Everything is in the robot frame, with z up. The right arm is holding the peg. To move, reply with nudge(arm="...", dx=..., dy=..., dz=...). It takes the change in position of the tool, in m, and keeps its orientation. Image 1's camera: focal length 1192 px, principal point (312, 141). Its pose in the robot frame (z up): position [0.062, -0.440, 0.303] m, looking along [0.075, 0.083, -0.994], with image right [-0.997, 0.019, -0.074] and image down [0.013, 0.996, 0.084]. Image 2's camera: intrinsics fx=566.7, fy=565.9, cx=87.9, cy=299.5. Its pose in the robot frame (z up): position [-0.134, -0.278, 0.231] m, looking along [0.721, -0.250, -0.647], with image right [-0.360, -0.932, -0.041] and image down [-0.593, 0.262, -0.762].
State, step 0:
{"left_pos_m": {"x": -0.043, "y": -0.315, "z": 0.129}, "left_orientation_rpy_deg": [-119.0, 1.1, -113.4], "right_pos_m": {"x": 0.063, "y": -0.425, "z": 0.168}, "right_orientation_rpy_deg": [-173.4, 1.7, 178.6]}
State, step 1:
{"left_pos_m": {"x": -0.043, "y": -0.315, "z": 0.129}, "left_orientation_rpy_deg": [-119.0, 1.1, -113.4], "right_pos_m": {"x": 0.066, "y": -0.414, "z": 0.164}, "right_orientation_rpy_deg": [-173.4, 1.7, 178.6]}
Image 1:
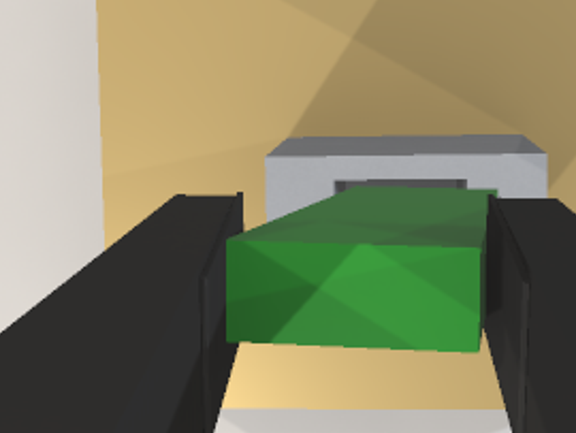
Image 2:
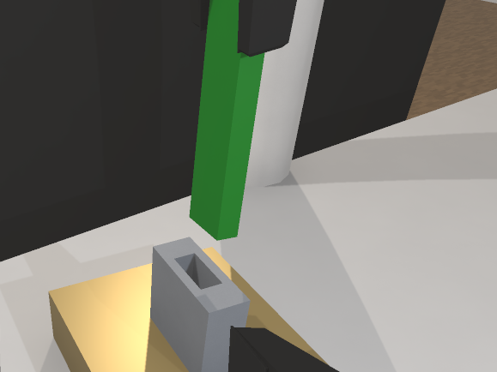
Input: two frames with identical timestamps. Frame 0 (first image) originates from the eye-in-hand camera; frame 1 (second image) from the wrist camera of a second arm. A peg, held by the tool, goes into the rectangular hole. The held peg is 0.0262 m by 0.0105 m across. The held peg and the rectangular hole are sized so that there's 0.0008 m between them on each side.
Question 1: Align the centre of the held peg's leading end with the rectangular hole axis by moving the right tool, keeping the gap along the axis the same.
nudge(arm="right", dx=0.005, dy=0.003, dz=0.000)
